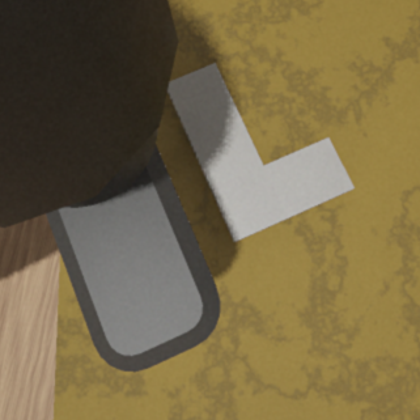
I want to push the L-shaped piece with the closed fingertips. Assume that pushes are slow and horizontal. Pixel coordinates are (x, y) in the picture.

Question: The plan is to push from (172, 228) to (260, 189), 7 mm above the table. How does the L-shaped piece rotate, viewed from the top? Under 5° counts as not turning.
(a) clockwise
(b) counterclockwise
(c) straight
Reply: b
